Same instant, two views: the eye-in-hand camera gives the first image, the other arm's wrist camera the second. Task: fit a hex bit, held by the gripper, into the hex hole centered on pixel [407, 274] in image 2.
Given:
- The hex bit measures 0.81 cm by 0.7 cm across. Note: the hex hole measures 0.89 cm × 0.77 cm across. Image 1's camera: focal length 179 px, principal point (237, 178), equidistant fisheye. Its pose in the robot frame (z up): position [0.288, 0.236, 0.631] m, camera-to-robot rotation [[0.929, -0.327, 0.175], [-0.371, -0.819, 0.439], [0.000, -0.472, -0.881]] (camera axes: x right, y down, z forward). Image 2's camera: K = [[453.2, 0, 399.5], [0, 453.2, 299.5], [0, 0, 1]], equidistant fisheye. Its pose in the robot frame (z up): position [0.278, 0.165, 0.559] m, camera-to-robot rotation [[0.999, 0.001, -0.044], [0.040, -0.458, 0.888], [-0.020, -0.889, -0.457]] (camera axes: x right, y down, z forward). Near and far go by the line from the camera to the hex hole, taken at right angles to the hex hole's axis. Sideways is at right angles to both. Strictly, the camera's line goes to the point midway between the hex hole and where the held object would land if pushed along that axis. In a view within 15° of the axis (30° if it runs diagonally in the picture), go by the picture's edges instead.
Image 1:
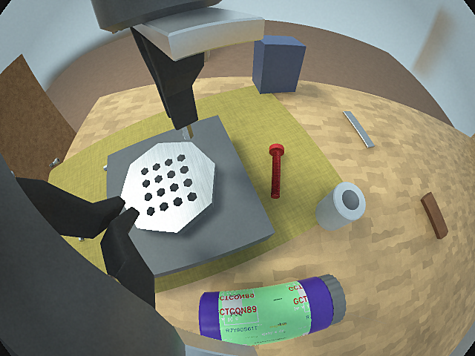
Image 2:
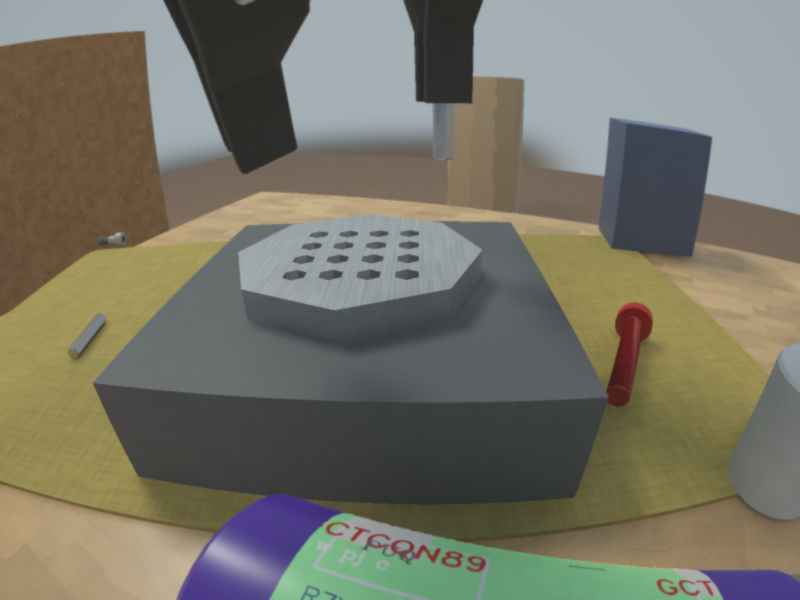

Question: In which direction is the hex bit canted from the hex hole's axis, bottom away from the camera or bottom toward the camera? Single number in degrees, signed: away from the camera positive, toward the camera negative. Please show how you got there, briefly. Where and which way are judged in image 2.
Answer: If it were straight, the hex bit would be seen about 81° from end-on
It's seen about 81° from end-on
Its upper end leans 81 - 81 = 0°
Answer: 0
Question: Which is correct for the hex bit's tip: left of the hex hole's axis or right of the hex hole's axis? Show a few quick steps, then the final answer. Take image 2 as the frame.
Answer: Bottom at (443, 158), hex hole at (407, 274)
Gap along the axis ≈ 32.4 mm
Pushed straight in, it lands at (442, 240)
Its miss has a component of 34.9 px right
Scale that way ≈ 2.78 px/mm
Offset = 34.9 / 2.78 = 12.6 mm
Answer: right
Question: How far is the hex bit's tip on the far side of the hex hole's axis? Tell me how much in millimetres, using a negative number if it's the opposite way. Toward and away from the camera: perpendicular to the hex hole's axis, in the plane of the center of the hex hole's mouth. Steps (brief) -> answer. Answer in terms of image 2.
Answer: Image 2: bottom at (443, 158), hex hole at (407, 274)
Image 1: bottom at (188, 136), hex hole at (192, 196)
Let g be the gap along the axis, d the offset away from image 2's camera, and s the offset to the right in image 2
s ≈ 12.6 mm
In image 2 it looks 42.9 mm out along the axis: 0.91 g + 0.41 d - 0.02 s = 42.9
In image 1 it looks 40.7 mm out along the axis: 0.44 g + 0.87 d - 0.21 s = 40.7
Solving: g = 32.3 mm, d = 33.5 mm
Answer: +33.5
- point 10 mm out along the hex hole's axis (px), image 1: (189, 191)
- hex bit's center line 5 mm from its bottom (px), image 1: (187, 132)
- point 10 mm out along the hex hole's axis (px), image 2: (406, 245)
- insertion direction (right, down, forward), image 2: [0.02, 0.89, 0.46]
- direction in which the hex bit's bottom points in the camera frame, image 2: [0.02, 0.89, 0.46]
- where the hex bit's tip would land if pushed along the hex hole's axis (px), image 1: (196, 160)
